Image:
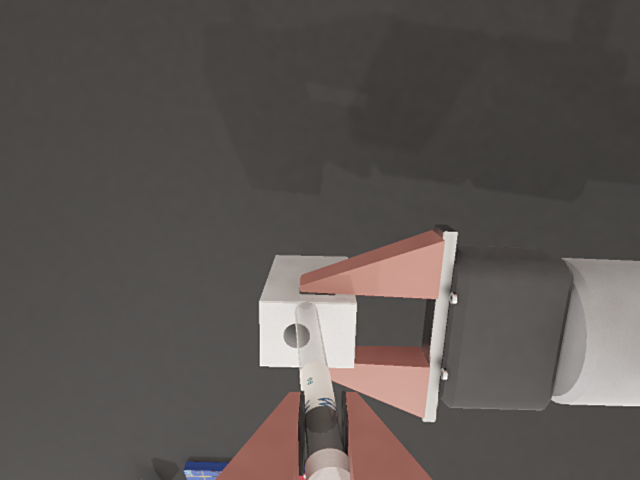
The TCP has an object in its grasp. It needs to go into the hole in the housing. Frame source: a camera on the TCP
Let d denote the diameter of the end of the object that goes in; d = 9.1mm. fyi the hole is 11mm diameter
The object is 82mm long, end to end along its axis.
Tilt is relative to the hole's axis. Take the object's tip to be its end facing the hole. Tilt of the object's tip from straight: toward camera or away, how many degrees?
Toward, 5°

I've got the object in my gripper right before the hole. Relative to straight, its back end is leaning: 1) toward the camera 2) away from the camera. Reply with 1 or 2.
2

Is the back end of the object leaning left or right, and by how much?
Right, 6°

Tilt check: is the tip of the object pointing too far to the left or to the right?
left

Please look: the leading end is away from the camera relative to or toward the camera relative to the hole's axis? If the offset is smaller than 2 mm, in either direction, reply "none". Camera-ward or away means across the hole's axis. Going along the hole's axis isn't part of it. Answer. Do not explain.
toward

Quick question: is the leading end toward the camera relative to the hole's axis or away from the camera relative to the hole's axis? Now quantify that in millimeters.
toward, 12 mm

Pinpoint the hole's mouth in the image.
[296, 335]

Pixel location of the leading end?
[306, 311]

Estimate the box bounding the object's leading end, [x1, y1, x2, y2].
[295, 302, 316, 320]

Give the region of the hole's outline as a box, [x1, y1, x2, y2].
[283, 323, 310, 348]

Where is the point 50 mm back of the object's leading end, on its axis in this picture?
[317, 393]

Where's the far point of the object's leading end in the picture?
[304, 320]

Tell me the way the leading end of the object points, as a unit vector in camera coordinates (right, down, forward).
[-0.09, -0.33, 0.94]

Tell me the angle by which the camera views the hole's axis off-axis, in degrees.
25 deg

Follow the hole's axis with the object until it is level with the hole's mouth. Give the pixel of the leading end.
[306, 308]
